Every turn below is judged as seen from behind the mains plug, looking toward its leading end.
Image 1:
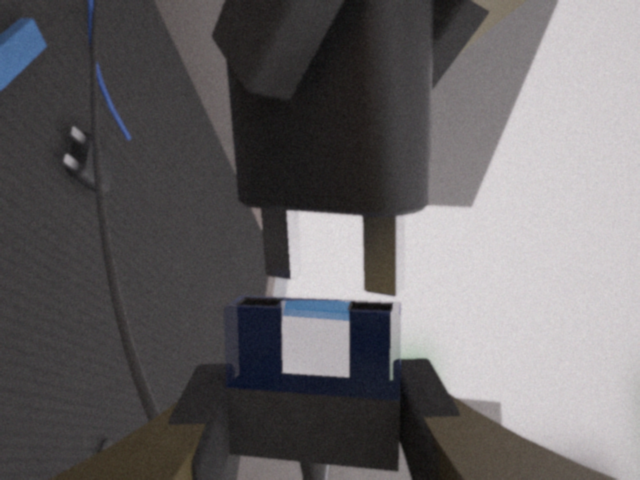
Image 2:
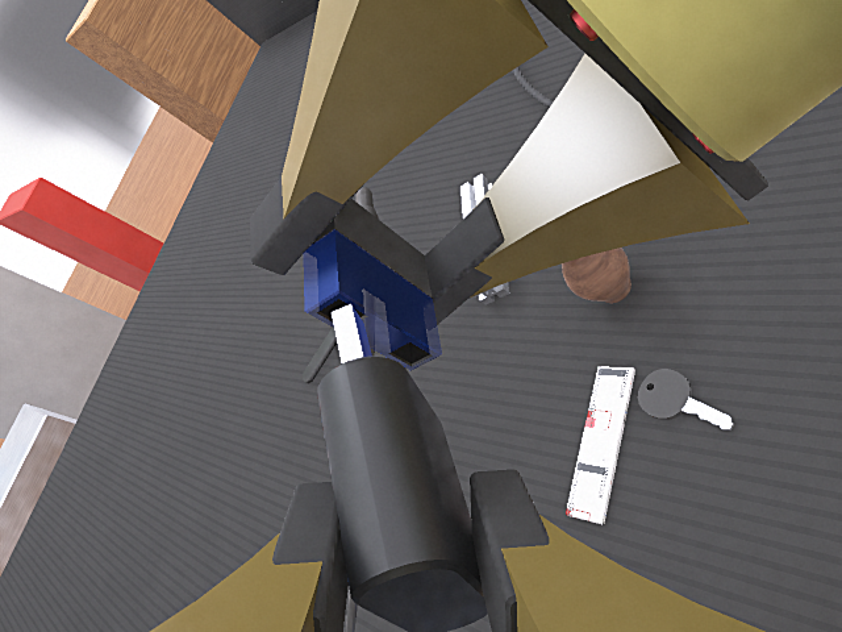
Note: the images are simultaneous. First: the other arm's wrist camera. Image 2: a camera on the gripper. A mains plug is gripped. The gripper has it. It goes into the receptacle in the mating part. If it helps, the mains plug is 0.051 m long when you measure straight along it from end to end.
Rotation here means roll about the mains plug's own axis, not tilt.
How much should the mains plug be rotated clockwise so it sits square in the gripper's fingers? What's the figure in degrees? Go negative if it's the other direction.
+18
